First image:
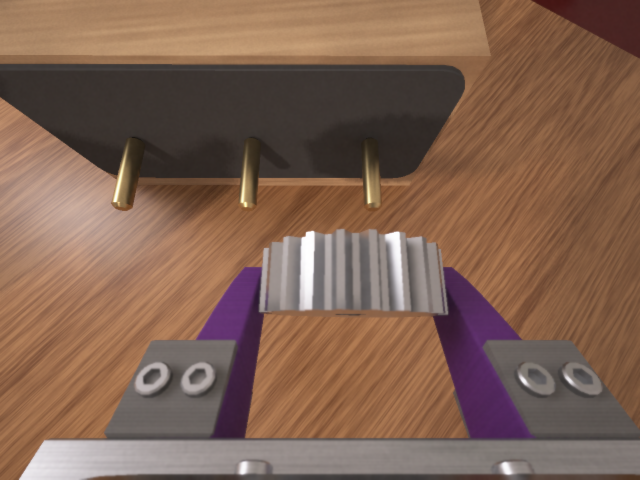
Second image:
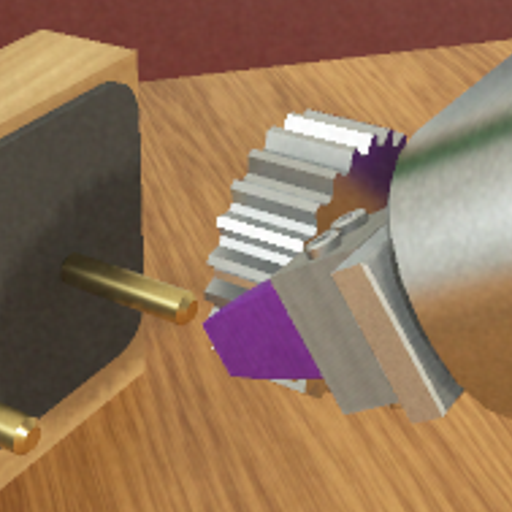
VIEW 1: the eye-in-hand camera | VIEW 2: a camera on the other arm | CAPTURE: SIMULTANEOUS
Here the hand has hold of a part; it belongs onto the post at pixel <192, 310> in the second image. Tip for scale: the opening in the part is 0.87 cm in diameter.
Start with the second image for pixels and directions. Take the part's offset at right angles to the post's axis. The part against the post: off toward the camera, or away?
toward the camera
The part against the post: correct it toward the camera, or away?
away
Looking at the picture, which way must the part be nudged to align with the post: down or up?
Down
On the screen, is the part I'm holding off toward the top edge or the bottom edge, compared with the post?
top
